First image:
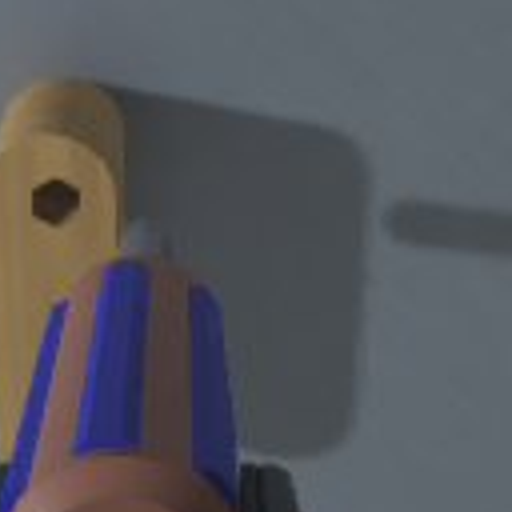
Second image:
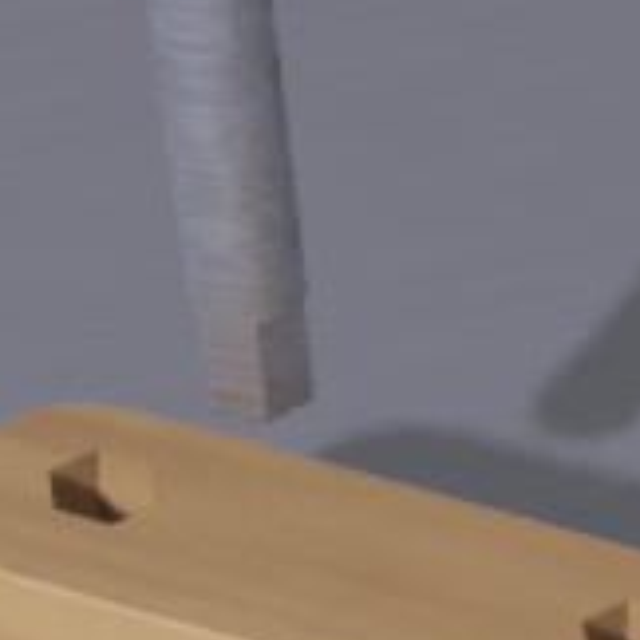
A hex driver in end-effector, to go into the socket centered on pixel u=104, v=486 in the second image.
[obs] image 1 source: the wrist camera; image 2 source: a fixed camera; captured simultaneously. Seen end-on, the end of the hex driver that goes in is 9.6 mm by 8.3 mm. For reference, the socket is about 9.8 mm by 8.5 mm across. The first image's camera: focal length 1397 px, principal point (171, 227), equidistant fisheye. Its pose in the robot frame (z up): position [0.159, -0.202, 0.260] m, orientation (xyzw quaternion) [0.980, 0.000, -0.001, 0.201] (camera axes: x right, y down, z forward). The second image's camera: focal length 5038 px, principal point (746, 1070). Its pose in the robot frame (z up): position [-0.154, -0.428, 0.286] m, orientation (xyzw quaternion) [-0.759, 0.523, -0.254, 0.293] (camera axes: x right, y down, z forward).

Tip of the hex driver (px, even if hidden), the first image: (145, 241)
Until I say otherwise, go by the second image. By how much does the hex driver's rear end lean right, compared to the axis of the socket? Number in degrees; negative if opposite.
-7
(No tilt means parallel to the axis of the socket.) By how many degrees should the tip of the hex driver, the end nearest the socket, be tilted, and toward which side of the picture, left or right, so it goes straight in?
7° to the left
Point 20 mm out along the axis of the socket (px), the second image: (101, 281)
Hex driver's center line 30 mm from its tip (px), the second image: (219, 74)
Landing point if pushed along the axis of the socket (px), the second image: (261, 401)
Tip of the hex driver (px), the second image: (261, 394)
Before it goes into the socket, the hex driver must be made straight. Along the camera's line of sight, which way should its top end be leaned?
Toward the camera
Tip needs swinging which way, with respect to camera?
Away from the camera.
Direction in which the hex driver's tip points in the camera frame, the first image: [0.00, -0.27, 0.96]
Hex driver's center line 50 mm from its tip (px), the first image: (138, 340)
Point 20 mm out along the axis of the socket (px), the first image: (46, 249)
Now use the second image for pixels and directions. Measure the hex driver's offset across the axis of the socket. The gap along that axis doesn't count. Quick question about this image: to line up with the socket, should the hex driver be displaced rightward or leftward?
It should be displaced leftward.
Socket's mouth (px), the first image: (56, 203)
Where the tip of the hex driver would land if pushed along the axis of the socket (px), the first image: (145, 239)
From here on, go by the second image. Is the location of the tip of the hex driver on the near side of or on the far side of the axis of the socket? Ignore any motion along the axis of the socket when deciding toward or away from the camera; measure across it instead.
Far side
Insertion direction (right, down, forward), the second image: [-0.08, 0.71, 0.70]
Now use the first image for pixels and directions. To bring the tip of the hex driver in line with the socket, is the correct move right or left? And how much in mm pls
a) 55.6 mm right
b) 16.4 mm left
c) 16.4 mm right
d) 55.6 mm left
b
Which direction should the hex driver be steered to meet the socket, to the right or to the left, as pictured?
It should be steered to the left.
